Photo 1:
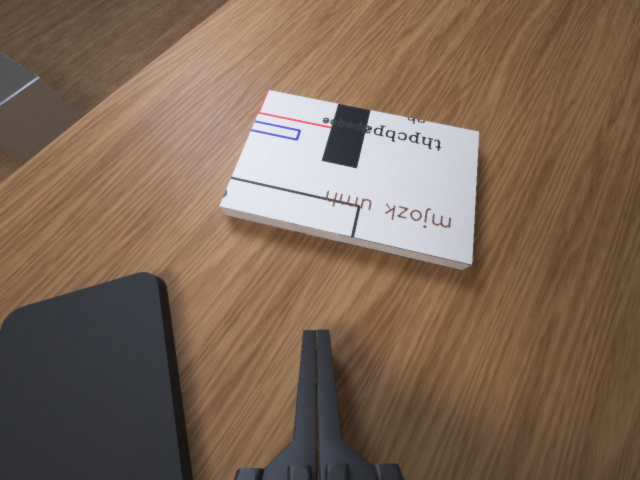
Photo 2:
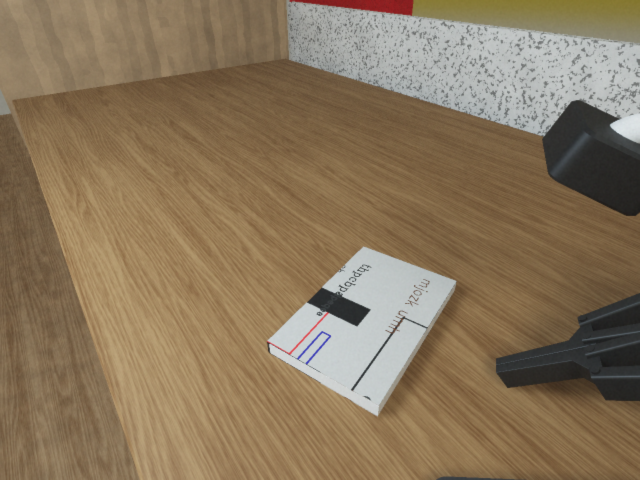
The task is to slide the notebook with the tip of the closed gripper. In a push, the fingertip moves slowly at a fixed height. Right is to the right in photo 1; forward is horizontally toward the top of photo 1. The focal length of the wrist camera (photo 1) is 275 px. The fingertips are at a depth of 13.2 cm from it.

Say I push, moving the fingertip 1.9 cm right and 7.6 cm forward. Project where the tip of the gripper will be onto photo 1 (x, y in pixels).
(349, 200)

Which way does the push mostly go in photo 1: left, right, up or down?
up

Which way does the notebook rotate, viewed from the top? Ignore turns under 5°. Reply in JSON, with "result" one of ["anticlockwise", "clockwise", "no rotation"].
{"result": "no rotation"}

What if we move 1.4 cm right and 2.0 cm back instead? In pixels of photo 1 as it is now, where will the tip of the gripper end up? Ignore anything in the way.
(347, 387)

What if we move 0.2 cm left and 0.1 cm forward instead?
(312, 339)
